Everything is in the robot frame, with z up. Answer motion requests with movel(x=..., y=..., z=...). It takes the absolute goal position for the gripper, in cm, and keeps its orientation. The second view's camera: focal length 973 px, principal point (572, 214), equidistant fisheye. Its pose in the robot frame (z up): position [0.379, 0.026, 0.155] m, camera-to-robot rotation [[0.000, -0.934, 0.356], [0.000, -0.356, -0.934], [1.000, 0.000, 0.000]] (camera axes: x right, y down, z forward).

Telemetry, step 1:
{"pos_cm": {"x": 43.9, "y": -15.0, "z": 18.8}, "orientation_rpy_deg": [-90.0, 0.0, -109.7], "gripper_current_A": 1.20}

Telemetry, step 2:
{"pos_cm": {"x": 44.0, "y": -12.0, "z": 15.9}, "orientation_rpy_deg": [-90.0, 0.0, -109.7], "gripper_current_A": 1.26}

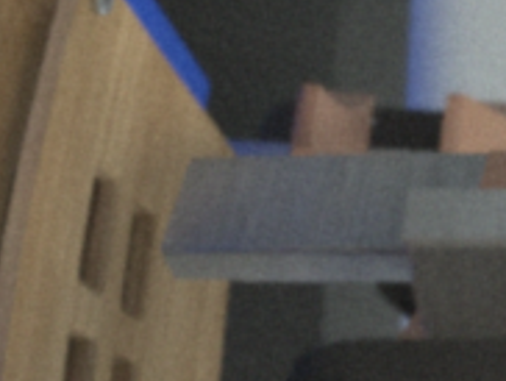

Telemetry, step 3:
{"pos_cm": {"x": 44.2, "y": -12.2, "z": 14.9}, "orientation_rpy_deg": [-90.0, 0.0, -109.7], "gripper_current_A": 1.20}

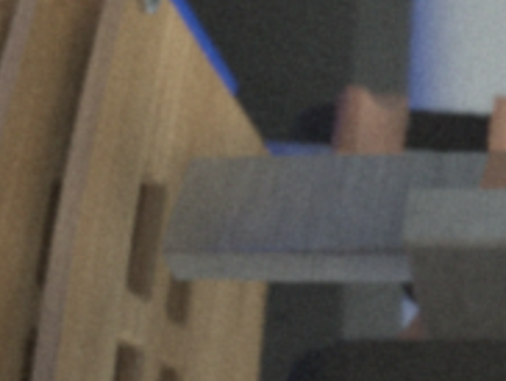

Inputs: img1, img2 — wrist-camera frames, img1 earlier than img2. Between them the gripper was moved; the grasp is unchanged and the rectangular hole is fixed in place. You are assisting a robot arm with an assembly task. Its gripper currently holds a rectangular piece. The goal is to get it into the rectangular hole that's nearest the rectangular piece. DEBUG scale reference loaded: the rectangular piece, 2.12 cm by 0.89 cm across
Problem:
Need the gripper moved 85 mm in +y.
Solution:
movel(x=44.2, y=-3.7, z=14.9)

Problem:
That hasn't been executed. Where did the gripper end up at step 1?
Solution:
{"x": 43.9, "y": -15.0, "z": 18.8}

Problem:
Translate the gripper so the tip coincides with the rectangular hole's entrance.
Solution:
movel(x=43.9, y=-12.2, z=14.2)
